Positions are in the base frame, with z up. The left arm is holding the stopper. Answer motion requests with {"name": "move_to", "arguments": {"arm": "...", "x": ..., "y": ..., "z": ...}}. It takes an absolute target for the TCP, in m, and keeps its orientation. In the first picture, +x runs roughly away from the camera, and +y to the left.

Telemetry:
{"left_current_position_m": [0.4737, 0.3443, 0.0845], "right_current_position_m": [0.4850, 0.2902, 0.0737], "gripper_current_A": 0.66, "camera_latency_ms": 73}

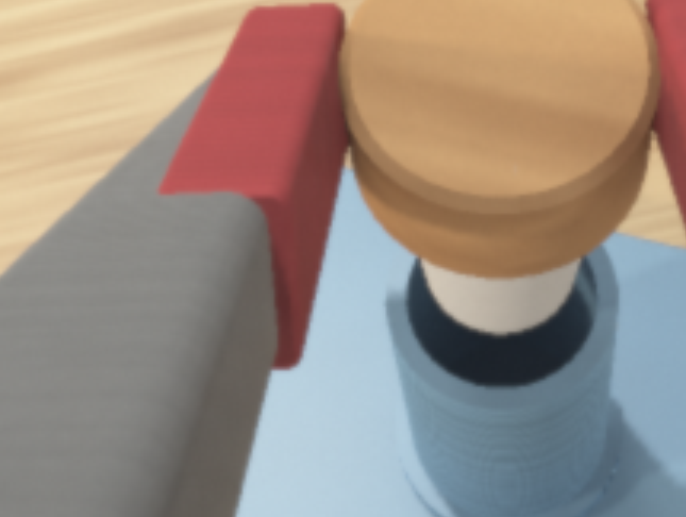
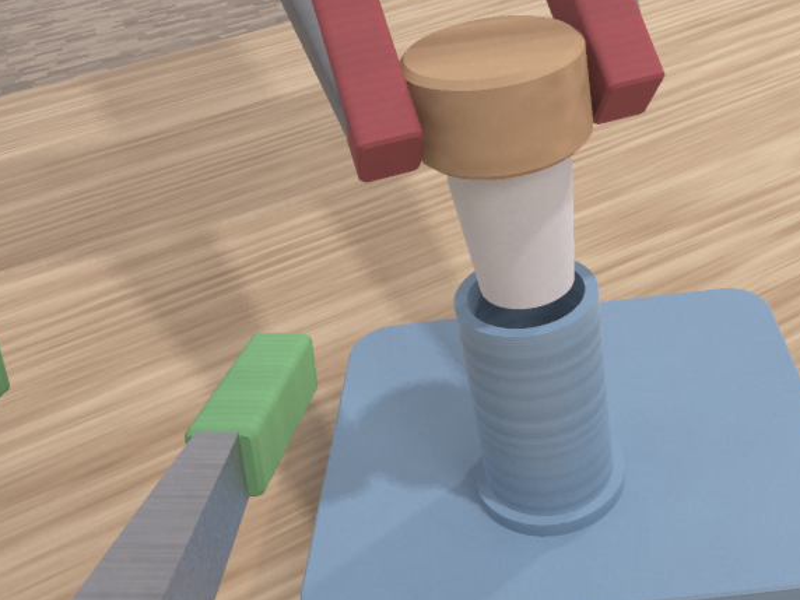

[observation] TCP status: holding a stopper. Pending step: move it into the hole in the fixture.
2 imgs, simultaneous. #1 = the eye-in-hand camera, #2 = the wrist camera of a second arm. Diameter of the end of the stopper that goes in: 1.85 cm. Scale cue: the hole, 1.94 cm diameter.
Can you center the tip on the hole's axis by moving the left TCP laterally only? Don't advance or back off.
{"name": "move_to", "arguments": {"arm": "left", "x": 0.4716, "y": 0.3444, "z": 0.0845}}
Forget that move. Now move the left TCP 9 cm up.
{"name": "move_to", "arguments": {"arm": "left", "x": 0.4737, "y": 0.3443, "z": 0.1745}}
